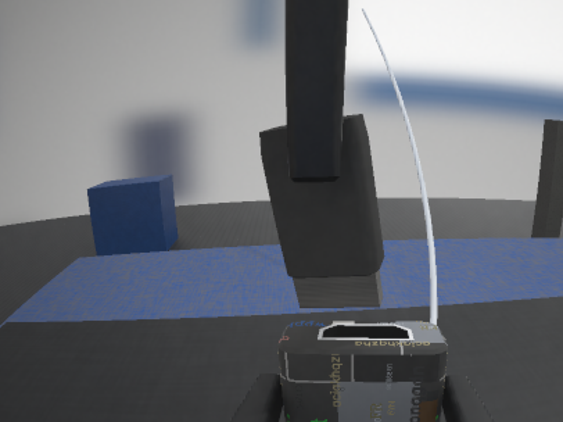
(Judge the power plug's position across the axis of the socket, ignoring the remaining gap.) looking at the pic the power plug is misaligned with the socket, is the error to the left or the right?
to the left

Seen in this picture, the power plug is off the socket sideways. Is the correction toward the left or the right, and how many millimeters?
Toward the right, 6.5 mm

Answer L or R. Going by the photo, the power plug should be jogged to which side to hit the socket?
R

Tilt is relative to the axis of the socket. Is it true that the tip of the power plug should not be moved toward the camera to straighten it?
No

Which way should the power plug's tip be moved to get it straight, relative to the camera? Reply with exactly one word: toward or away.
toward

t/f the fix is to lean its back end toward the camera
false

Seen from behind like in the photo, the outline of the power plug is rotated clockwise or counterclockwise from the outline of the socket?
clockwise

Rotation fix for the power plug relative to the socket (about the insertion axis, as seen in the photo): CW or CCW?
CCW

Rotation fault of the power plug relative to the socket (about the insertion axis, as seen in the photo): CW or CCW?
CW

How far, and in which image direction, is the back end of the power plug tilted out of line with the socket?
8.7° to the left

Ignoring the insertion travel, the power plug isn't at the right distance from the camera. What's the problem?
It's too far from the camera.

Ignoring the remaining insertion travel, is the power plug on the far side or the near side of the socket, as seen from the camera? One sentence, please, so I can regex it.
It is on the far side.
